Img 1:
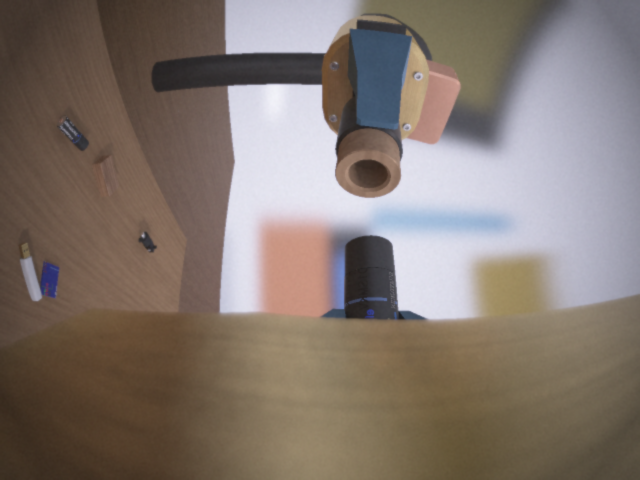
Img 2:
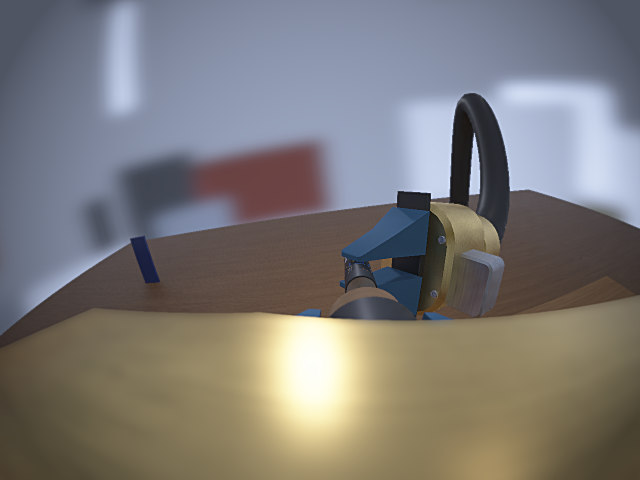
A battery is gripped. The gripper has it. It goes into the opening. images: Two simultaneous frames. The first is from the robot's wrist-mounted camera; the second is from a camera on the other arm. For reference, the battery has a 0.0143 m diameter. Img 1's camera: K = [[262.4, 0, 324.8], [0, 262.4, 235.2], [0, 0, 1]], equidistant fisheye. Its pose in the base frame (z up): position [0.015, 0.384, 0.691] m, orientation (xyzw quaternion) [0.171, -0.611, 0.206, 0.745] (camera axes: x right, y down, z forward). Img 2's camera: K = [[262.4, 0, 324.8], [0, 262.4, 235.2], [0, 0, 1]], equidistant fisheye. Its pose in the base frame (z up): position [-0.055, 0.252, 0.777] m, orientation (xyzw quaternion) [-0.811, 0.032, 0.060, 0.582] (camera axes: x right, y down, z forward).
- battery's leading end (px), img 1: (368, 247)
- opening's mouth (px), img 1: (367, 176)
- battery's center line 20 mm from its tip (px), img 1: (371, 313)
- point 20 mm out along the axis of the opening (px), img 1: (365, 219)
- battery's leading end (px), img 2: (361, 291)
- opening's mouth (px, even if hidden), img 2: (365, 323)
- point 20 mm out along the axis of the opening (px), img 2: (360, 302)
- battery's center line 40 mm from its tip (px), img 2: (356, 264)
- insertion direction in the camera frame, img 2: [-0.05, 0.08, -1.00]
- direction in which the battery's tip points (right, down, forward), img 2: [-0.06, 0.18, -0.98]
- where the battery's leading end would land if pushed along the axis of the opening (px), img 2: (369, 319)
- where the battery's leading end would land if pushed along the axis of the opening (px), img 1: (372, 174)
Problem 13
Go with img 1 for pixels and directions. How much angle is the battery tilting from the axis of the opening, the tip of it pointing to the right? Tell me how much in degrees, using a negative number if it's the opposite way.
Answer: -6
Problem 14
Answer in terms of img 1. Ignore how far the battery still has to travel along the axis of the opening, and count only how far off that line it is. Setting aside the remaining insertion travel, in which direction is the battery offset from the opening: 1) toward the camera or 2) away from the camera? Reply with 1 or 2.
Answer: 1
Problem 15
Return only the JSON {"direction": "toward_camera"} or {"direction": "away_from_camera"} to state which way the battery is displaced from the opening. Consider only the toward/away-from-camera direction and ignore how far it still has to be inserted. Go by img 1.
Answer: {"direction": "toward_camera"}
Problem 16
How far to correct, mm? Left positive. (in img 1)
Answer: 1.6 mm
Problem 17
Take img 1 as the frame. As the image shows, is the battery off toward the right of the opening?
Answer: Yes
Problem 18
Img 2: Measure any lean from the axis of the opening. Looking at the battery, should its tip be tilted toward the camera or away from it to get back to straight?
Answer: toward
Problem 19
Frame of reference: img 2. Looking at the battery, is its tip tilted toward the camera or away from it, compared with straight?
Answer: away
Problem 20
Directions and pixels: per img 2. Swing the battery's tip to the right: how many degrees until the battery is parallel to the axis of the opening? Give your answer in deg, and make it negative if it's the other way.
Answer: 2
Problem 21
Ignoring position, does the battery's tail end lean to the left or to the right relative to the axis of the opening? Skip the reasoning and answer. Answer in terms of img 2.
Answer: right
